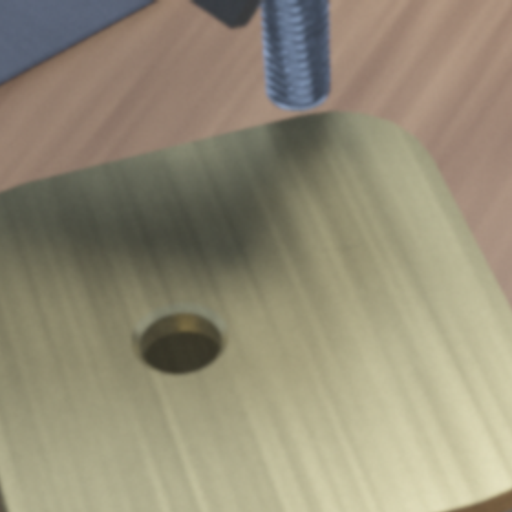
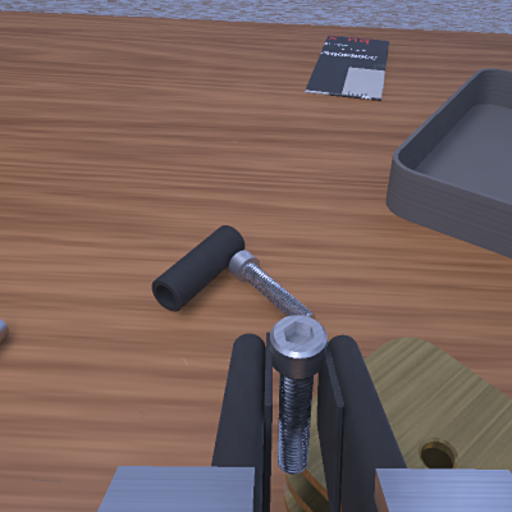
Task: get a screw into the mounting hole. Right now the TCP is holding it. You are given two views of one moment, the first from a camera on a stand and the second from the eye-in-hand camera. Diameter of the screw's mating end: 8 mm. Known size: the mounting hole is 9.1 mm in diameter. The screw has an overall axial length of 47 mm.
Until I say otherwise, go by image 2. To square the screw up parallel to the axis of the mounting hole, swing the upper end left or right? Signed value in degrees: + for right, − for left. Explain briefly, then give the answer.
Tip at (292, 461)
30 mm back along its center line: (296, 385)
If it were straight, that would be at (297, 386)
The difference has a component of 1.8 px left
At about 4.31 px/mm, that's 1.8 / 4.31 = 0.4 mm
Its upper end leans asin(0.4 / 30) = 1° that way, so its tip points right
Answer: 1
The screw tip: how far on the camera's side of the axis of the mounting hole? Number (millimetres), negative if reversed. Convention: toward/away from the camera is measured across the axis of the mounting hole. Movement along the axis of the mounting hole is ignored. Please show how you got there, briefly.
Image 2: tip at (292, 461), mounting hole at (438, 454)
Image 1: tip at (298, 91), mounting hole at (180, 338)
Let g be the gap along the axis, d the offset away from image 2's camera, and s the offset to the right in image 2
s ≈ -36.6 mm
In image 2 it looks -16.1 mm out along the axis: 0.58 g + 0.8 d + 0.15 s = -16.1
In image 1 it looks 27.1 mm out along the axis: 0.68 g - 0.55 d - 0.49 s = 27.1
Solving: g = 1.7 mm, d = -14.5 mm
Answer: 14.5
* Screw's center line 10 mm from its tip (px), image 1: (295, 23)
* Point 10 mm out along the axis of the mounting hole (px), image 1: (171, 273)
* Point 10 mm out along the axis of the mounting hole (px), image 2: (445, 432)
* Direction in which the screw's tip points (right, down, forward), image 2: [-0.02, 0.83, 0.55]
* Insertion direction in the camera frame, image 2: [-0.03, 0.83, 0.56]
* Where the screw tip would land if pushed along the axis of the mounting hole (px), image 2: (292, 465)
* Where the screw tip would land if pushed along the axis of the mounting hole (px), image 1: (299, 102)
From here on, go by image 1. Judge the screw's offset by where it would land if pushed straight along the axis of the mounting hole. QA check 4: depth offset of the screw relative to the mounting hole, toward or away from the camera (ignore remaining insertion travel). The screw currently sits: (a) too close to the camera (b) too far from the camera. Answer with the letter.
b
